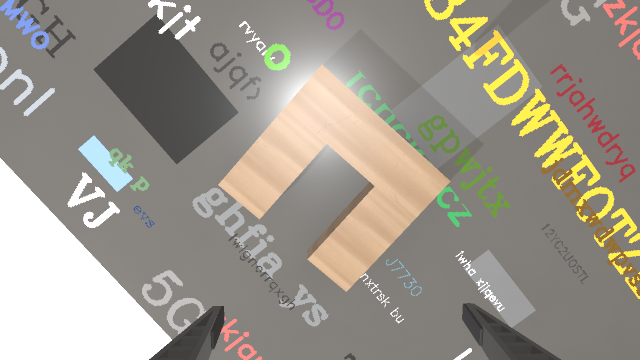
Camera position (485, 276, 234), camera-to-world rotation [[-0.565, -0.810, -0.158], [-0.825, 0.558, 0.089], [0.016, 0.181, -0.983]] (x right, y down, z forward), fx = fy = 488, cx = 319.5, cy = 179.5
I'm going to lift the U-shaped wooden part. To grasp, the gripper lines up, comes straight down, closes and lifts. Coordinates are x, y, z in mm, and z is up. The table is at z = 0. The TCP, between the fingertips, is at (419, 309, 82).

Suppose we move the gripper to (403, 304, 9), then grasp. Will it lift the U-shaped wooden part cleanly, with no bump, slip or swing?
No.

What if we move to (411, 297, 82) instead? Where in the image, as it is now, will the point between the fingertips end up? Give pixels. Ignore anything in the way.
(388, 313)

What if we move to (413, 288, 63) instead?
(395, 273)

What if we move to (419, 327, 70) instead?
(298, 324)
